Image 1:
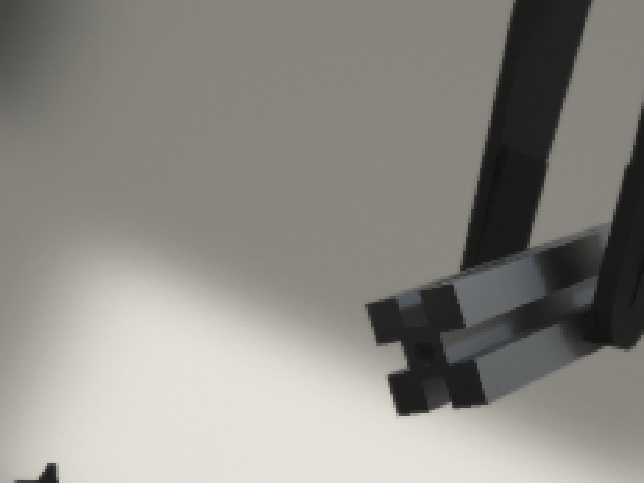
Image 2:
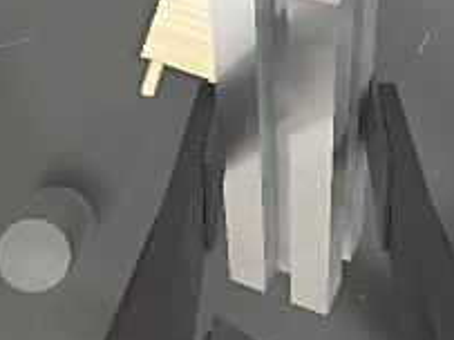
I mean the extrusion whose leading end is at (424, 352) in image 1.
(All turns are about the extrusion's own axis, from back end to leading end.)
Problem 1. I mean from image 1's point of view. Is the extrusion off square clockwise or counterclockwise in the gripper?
counterclockwise
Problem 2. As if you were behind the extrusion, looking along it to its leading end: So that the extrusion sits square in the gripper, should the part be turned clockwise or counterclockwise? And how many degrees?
counterclockwise, 22 degrees
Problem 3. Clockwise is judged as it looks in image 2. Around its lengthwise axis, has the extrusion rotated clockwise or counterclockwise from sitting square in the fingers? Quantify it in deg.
clockwise, 22 degrees
